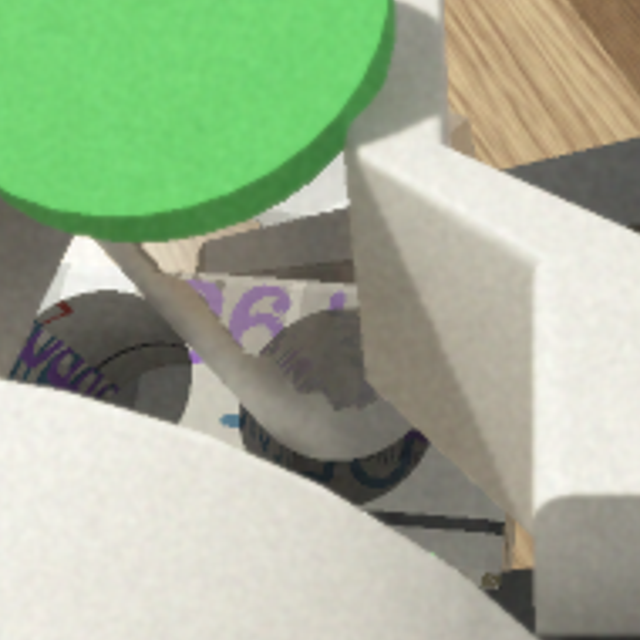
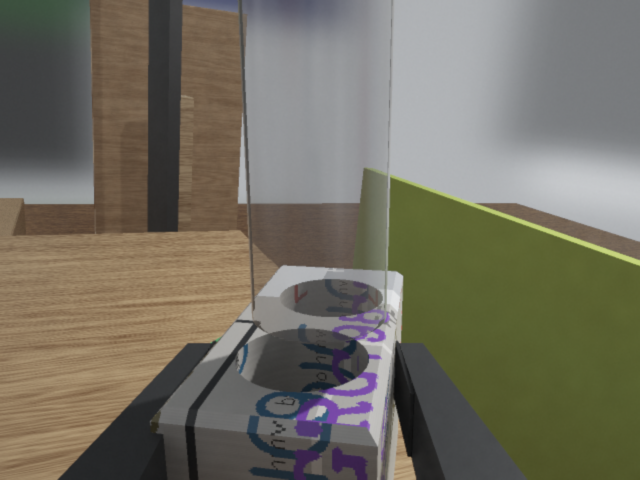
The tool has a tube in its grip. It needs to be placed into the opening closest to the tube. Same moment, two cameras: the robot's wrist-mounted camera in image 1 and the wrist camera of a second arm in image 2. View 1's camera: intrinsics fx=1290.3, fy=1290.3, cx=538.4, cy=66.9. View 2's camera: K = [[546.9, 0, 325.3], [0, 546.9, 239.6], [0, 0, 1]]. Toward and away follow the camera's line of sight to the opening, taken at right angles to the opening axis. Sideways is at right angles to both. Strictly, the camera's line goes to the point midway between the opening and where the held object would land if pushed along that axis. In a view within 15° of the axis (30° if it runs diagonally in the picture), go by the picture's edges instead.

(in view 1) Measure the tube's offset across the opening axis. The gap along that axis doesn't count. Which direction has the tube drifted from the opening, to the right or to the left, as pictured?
It has drifted to the right.

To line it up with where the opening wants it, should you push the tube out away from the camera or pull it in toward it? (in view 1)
Pull in
